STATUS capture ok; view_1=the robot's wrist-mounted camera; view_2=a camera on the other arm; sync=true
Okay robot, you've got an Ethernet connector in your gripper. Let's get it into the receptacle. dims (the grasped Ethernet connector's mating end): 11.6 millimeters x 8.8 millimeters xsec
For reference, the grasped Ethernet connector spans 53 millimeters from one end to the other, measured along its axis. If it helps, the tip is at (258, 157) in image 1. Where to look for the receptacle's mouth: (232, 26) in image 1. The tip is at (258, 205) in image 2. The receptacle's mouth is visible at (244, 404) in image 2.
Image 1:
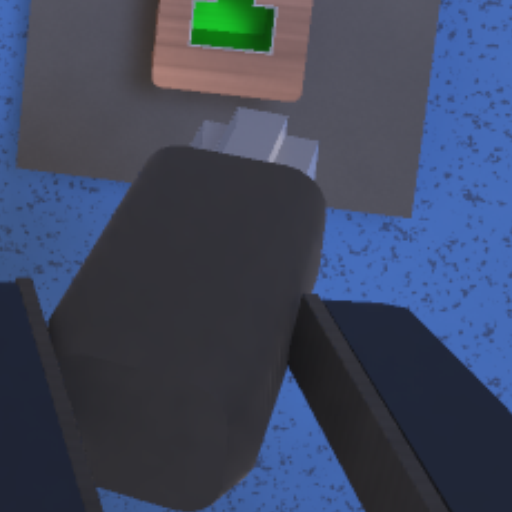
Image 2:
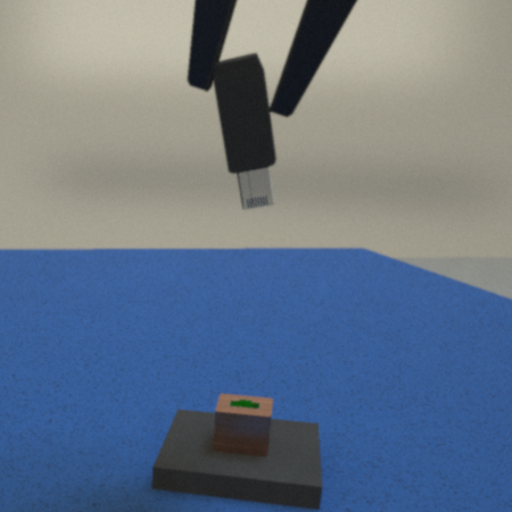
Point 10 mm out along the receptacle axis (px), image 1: (235, 37)
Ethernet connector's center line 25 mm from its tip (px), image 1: (207, 267)
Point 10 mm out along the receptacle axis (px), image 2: (246, 382)
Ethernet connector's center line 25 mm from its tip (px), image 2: (248, 138)
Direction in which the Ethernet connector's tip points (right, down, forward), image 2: [0.23, 0.86, 0.45]
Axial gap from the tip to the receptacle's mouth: 81.5 mm
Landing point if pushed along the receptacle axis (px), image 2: (242, 404)
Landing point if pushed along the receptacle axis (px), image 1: (226, 25)
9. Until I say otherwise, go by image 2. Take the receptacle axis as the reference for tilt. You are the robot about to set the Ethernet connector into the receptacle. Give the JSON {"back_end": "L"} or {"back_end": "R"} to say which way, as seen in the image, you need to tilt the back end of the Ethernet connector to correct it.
{"back_end": "R"}
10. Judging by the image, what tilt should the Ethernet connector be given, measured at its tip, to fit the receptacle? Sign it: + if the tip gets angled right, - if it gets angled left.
-13°
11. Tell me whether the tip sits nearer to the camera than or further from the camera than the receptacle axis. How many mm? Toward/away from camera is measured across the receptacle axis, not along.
0.0 mm
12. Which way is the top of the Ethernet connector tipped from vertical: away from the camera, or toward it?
toward
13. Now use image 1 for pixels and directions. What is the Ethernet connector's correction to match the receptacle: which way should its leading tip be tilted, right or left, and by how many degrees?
Left, 13 degrees
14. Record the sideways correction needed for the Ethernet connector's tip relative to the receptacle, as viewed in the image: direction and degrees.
Left, 13°
